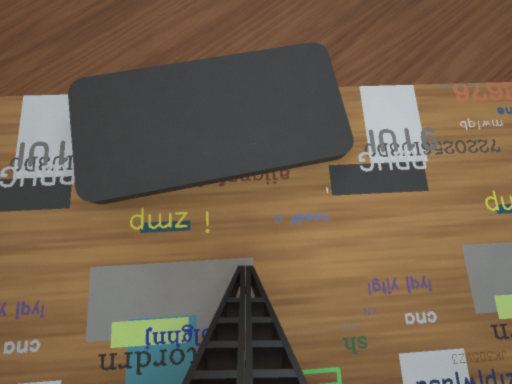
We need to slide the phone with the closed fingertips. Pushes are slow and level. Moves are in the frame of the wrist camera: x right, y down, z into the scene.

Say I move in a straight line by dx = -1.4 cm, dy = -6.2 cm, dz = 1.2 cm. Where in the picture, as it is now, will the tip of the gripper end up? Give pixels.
(218, 142)

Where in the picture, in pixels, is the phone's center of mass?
(212, 119)

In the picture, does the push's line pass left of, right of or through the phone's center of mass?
Through it

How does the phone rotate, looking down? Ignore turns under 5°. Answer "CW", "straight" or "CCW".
straight

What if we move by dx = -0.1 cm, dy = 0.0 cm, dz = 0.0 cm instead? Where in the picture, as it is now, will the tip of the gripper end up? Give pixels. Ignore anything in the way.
(244, 272)
